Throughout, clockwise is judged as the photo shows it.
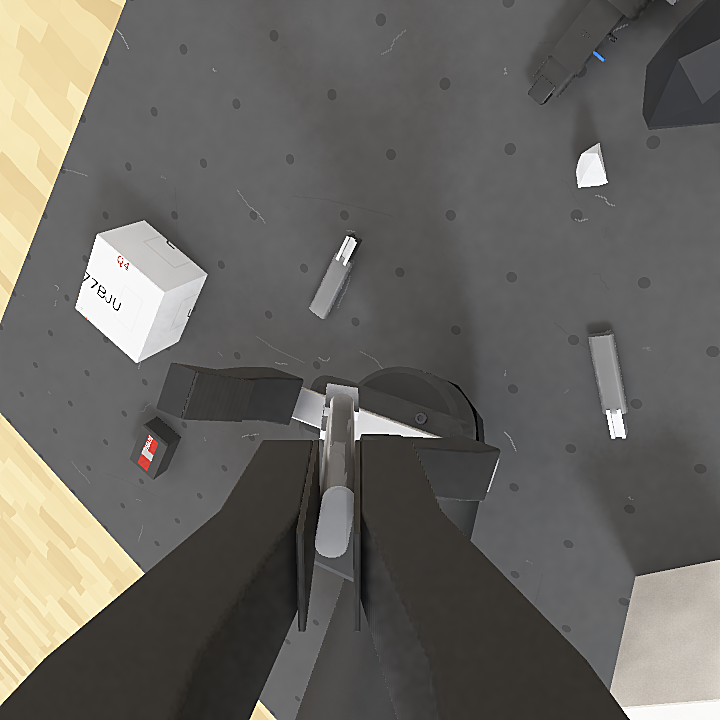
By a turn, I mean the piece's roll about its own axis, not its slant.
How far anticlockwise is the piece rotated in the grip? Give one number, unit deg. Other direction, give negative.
-10
